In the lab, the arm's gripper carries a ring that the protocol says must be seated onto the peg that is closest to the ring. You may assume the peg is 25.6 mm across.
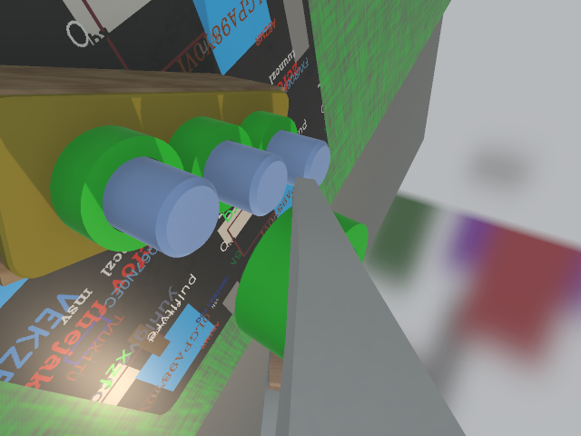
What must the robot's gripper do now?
Swing the ring's rear end 4 deg toward the top of the picture, pivoting on its leading end. Move the ring 1.9 mm toward the top of the picture and 4.5 mm toward the viewer. Then guide it straight on.
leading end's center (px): (282, 267)
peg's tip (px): (195, 220)
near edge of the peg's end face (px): (172, 209)
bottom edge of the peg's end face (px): (179, 253)
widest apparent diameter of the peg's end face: 72 px
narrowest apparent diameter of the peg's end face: 46 px
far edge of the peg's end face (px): (214, 229)
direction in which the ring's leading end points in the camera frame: [-0.82, -0.38, 0.43]
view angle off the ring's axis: 67 deg
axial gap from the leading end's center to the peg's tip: 30.4 mm
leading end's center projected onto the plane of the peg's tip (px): (200, 229)
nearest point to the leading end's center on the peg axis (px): (279, 257)
